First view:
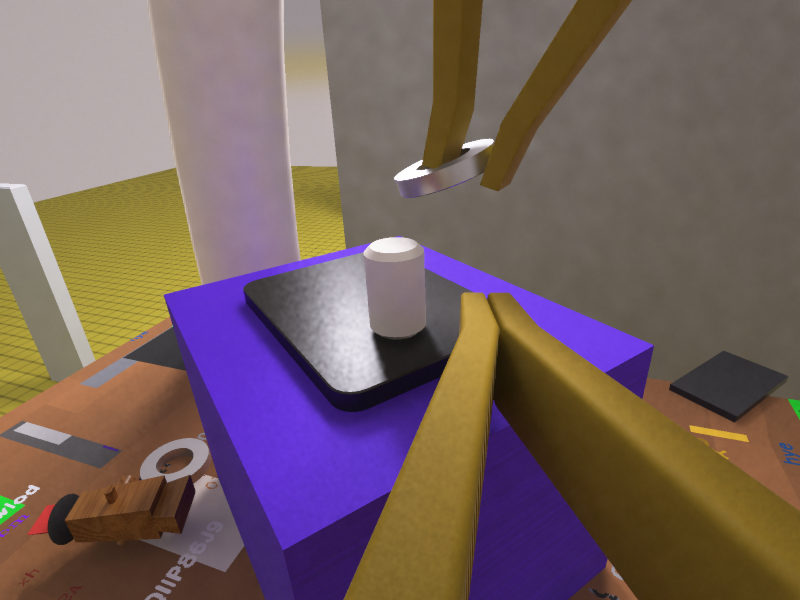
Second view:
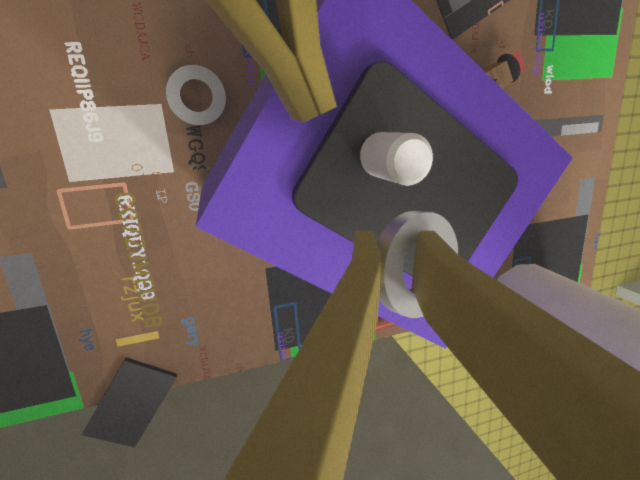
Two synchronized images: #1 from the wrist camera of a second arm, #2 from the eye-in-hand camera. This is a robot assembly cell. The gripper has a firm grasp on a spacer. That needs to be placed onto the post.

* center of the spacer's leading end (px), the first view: (448, 176)
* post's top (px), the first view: (393, 244)
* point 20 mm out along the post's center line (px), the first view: (389, 174)
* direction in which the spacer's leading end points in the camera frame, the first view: [0.36, 0.85, 0.38]
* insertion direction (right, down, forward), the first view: [0.05, 0.90, 0.43]
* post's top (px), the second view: (412, 160)
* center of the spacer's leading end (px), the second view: (410, 262)
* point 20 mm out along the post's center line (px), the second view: (447, 166)
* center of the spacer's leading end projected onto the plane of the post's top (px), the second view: (391, 249)
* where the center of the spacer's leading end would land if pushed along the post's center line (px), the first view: (448, 217)

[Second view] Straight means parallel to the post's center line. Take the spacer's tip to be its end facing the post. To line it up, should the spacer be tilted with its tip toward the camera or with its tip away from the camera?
Tilt it 14° with its tip away from the camera.

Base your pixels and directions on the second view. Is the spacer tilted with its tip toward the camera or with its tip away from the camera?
It's tilted 14° with its tip toward the camera.

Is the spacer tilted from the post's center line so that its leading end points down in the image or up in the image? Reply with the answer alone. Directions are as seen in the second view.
down

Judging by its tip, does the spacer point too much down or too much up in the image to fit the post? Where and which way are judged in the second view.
down

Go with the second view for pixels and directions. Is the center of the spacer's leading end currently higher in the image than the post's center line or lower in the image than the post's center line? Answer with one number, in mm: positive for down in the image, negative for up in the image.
31

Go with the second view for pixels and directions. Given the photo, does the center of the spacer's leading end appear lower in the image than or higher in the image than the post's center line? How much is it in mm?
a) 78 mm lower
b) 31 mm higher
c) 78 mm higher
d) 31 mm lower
d
